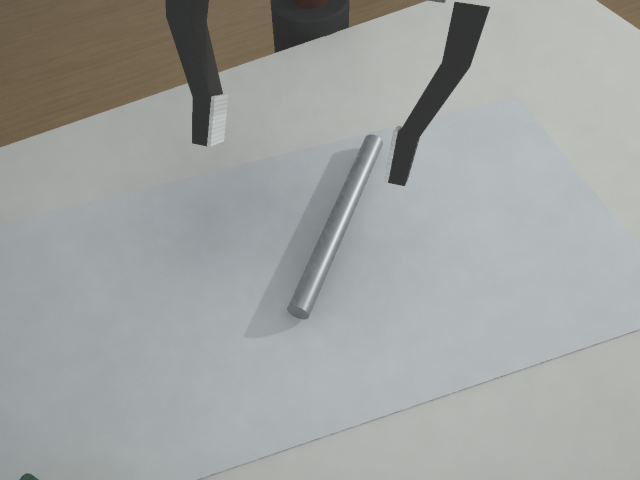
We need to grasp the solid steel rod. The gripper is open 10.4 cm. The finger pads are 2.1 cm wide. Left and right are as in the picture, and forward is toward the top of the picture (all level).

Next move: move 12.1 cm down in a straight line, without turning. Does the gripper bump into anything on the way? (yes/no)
no
